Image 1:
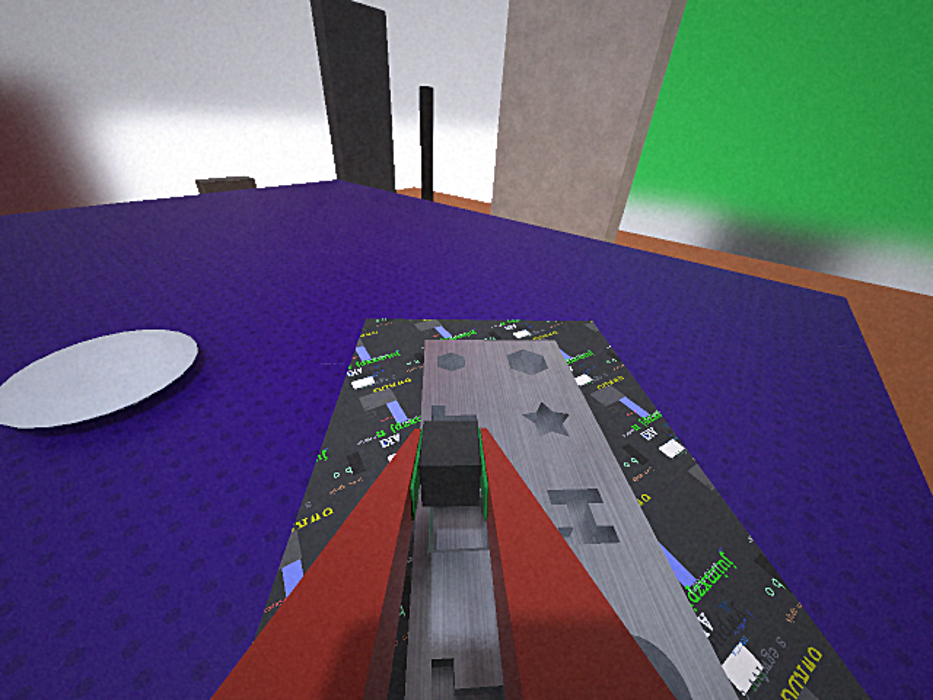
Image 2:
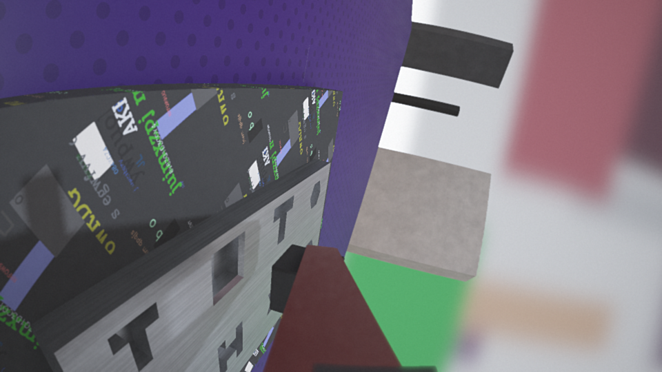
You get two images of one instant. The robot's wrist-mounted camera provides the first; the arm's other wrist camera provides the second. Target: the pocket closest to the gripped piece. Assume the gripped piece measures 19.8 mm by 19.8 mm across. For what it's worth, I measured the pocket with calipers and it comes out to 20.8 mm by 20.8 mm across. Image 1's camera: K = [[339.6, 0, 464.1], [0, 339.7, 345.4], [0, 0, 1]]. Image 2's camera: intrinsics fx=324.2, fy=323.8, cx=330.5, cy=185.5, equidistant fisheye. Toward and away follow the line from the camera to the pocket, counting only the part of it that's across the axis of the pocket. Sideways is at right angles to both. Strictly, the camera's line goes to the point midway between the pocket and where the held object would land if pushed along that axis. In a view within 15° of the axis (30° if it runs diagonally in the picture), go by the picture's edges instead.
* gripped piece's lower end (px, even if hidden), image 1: [450, 482]
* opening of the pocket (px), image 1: [459, 519]
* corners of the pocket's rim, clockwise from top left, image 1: [434, 496], [482, 494], [487, 544], [433, 547]
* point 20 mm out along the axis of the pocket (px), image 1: [461, 490]
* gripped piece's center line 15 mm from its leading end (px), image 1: [450, 455]
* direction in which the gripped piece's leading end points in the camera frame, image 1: [-0.01, 0.85, 0.53]
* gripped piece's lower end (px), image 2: [280, 275]
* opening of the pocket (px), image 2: [229, 267]
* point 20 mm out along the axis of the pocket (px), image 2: [271, 284]
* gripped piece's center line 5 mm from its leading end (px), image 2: [292, 279]
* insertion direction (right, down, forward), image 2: [-0.94, -0.23, 0.24]
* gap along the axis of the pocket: 22.6 mm
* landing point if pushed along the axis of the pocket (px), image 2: [231, 258]
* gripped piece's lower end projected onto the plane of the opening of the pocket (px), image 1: [449, 515]
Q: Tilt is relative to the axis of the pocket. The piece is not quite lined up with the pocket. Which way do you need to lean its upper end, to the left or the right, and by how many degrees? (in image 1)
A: To the right, 2°
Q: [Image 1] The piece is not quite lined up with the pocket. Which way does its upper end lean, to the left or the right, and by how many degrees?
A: To the left, 2°
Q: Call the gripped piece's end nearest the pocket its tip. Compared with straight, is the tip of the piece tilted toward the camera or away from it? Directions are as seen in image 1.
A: The tip is tilted 2° toward the camera.
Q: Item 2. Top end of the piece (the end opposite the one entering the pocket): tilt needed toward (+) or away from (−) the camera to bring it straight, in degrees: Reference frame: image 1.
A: 2°
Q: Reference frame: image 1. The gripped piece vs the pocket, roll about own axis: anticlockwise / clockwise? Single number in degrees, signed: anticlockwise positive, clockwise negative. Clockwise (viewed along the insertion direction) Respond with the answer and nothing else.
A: -2
